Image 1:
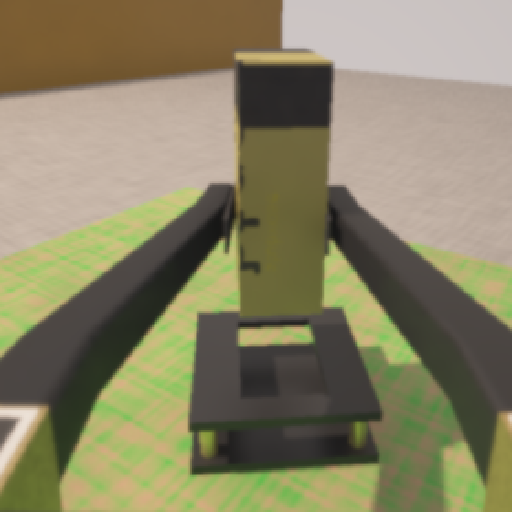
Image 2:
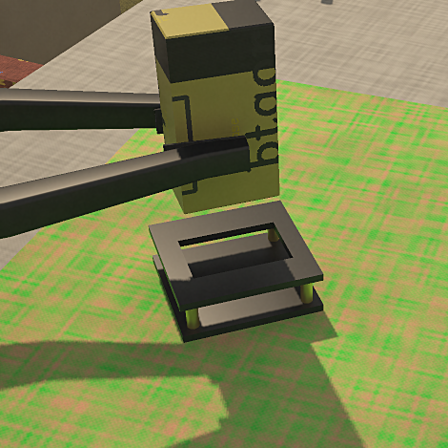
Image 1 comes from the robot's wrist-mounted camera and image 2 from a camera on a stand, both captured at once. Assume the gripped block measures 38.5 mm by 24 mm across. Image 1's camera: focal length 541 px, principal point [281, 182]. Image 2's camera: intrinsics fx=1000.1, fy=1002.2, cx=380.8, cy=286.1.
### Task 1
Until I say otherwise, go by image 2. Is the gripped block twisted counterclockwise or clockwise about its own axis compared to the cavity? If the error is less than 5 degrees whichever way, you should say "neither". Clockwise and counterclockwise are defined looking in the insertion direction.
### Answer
neither

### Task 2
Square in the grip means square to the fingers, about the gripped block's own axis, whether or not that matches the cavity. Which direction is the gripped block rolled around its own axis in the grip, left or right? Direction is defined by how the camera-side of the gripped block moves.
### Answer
Right

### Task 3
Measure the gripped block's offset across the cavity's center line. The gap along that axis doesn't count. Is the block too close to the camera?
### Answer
No.

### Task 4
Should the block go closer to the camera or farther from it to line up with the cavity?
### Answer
Closer
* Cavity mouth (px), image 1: [278, 354]
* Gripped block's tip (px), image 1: [274, 283]
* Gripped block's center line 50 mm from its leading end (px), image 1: [277, 132]
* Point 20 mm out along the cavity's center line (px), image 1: [279, 302]
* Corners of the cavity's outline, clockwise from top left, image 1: [237, 322], [309, 319], [328, 393], [240, 398]
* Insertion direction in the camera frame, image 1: [-0.02, 0.95, 0.31]
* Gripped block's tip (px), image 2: [224, 189]
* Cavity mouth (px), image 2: [235, 249]
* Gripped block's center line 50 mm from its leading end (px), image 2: [215, 74]
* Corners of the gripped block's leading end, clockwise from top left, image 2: [170, 183], [260, 167], [278, 195], [185, 214]
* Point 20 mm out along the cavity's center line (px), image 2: [232, 209]
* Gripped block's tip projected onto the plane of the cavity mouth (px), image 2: [228, 247]
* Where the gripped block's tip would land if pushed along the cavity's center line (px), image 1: [273, 358]
